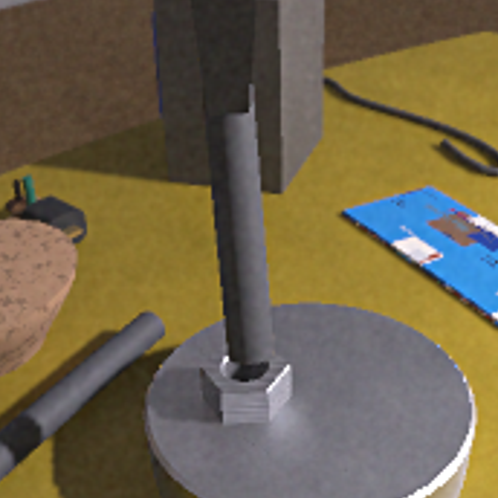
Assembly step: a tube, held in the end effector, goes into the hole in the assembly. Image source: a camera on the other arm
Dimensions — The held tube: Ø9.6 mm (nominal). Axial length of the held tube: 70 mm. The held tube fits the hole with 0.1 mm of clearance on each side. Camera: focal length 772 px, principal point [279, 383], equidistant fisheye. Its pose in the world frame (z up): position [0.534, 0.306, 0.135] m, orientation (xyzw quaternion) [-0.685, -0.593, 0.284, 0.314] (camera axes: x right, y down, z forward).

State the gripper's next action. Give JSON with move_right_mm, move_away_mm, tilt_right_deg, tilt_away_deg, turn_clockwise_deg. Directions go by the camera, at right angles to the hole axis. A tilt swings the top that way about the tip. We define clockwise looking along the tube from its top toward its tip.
{"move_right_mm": -1.5, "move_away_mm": 11.8, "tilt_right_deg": 2, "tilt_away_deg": -17, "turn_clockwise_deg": 0}

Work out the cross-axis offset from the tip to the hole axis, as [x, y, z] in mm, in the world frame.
[-11.8, -0.6, 0.0]

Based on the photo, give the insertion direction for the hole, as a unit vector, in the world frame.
[0.00, 0.00, -1.00]

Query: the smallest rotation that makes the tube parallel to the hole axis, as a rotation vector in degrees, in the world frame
[-1, 17, 0]

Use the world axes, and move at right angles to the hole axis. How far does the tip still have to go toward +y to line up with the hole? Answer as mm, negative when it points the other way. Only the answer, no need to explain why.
-0.6

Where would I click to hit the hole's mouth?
[244, 366]

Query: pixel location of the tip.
[251, 355]

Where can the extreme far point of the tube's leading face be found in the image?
[250, 347]

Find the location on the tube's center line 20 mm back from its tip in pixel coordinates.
[242, 261]

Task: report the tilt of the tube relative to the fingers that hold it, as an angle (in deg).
17

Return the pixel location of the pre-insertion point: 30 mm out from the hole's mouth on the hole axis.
[238, 251]

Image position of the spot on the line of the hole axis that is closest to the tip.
[242, 322]

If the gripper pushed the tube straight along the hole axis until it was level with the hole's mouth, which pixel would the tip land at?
[253, 399]

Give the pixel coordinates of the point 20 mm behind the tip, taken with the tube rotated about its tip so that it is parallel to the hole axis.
[247, 272]

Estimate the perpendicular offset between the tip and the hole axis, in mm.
11.9
